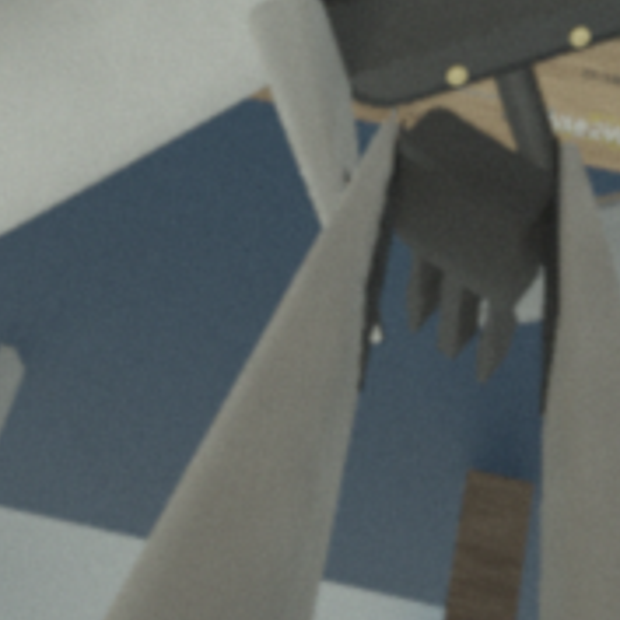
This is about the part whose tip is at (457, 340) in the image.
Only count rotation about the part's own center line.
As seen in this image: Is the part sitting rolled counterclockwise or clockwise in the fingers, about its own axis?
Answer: Clockwise

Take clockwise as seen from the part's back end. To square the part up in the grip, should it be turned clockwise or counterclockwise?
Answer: Counterclockwise
